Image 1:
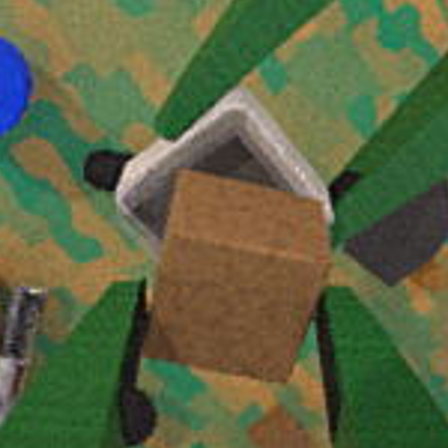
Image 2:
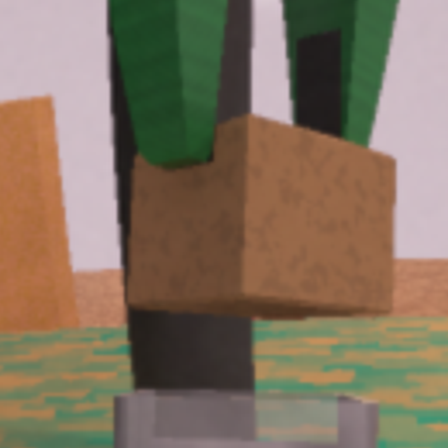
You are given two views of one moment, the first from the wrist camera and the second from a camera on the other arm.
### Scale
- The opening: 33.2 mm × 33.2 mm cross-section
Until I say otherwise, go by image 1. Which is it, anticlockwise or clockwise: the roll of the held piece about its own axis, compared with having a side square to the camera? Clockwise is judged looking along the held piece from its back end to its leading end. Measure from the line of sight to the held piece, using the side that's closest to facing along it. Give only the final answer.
Clockwise

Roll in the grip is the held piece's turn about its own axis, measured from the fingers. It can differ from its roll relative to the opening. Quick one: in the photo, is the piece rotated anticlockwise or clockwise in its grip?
It's rotated clockwise in its grip.

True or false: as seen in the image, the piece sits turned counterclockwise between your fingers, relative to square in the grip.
False

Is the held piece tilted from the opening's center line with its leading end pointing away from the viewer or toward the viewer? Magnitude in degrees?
0°

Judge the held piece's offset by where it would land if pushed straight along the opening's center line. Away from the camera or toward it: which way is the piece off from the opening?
toward

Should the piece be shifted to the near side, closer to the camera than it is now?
No

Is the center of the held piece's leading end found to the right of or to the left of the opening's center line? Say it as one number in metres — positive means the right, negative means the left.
+0.0024

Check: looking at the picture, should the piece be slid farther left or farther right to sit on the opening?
Farther left

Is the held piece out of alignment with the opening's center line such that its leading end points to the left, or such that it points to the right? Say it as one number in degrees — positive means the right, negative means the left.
0
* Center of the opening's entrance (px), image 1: (223, 228)
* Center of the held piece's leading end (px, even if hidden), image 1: (234, 243)
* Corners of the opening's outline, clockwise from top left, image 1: (122, 216), (236, 134), (323, 239), (212, 310)
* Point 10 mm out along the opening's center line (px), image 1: (222, 251)
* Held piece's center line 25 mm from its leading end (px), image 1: (231, 313)
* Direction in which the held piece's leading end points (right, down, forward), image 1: [0.01, -0.50, 0.87]
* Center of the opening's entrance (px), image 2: (246, 394)
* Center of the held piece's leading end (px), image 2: (257, 310)
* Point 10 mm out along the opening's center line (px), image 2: (248, 331)
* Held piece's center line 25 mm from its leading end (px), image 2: (263, 153)
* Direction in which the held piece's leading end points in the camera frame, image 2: [-0.03, 1.00, 0.07]
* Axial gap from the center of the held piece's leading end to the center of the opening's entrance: 0.0131 m
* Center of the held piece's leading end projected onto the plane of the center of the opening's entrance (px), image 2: (255, 395)
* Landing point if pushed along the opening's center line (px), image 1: (234, 213)

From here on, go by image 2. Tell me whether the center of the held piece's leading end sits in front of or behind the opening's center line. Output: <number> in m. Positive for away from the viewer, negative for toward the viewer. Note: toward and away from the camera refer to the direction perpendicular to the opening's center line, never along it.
-0.0043

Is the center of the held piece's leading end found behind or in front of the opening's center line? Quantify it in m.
In front, 0.0043 m
